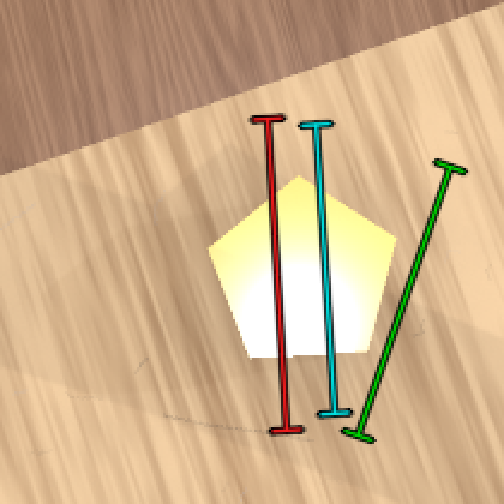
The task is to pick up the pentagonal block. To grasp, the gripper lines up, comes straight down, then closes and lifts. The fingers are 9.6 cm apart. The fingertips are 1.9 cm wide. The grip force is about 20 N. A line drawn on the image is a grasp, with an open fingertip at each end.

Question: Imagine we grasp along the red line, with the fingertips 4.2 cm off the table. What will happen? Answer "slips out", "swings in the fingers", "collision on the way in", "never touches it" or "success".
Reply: never touches it
